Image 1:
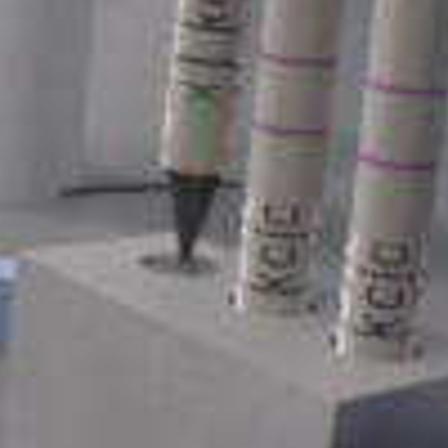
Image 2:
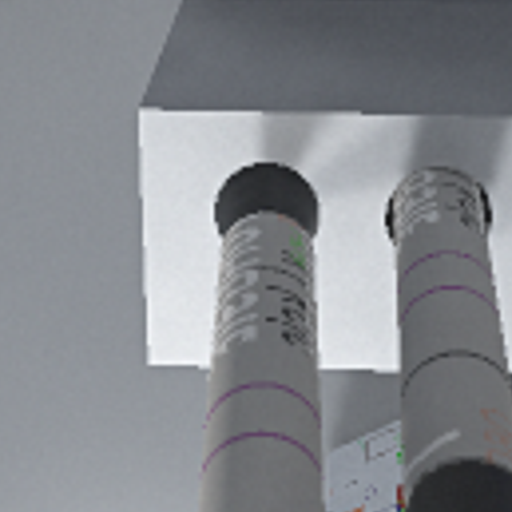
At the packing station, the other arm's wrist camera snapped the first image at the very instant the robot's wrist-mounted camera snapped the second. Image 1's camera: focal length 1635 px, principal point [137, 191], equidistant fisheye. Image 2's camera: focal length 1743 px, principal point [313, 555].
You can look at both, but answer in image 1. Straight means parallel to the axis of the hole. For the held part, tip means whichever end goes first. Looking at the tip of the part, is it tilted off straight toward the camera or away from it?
Away
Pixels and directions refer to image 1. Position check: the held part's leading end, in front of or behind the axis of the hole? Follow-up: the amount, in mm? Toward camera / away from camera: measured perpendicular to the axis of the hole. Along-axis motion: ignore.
0 mm
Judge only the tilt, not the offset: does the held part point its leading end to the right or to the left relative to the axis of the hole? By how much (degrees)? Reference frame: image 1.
1° left
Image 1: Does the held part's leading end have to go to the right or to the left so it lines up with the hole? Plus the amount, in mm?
1 mm left
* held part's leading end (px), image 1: [184, 263]
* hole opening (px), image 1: [181, 264]
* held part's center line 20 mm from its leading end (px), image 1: [197, 151]
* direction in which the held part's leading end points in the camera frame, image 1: [-0.10, 0.96, 0.27]
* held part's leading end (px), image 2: [268, 210]
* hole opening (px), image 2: [267, 214]
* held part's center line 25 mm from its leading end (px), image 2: [266, 279]
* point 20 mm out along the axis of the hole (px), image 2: [259, 267]
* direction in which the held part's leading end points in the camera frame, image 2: [-0.01, -0.52, 0.86]
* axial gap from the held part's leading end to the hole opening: 0 mm
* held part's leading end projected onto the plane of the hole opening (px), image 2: [268, 209]
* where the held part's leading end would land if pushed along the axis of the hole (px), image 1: [184, 264]
